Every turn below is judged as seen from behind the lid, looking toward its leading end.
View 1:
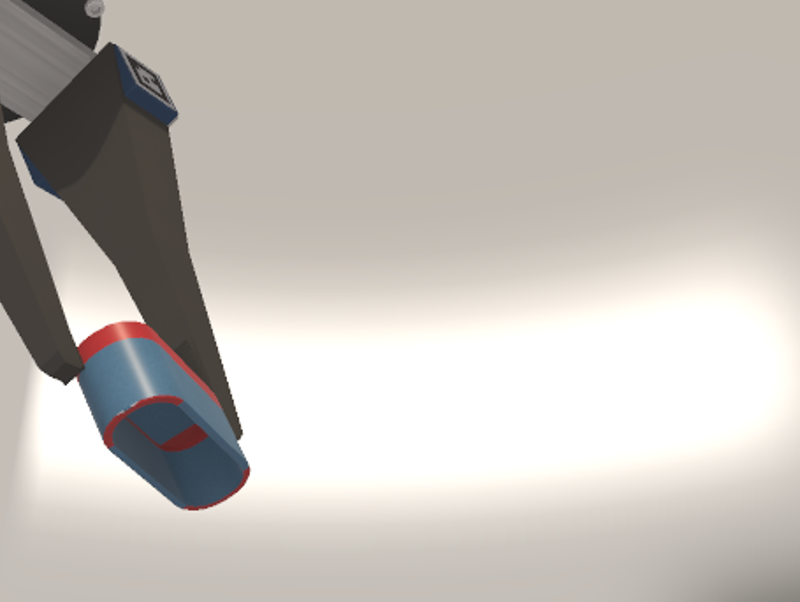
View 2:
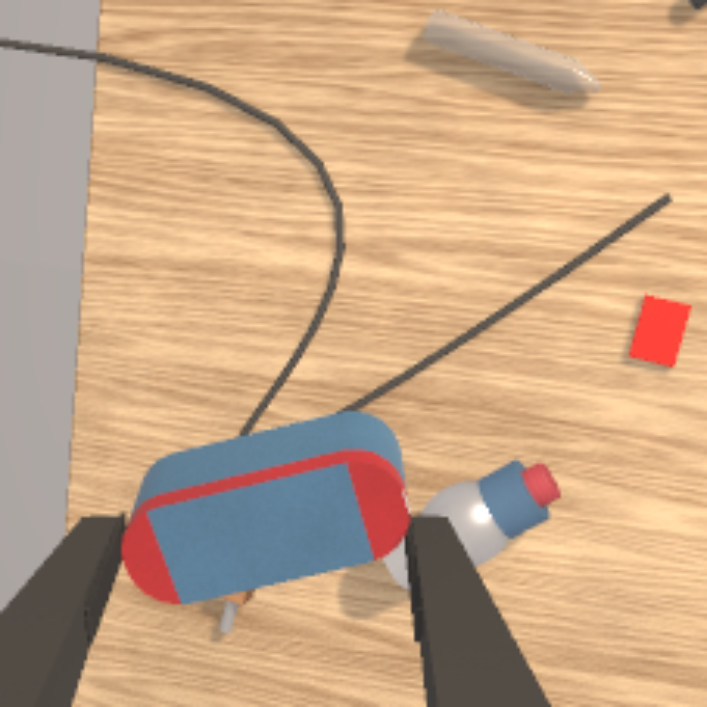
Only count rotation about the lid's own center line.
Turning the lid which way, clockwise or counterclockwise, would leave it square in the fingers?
Clockwise
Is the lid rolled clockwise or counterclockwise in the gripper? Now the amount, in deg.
Counterclockwise, 15 degrees
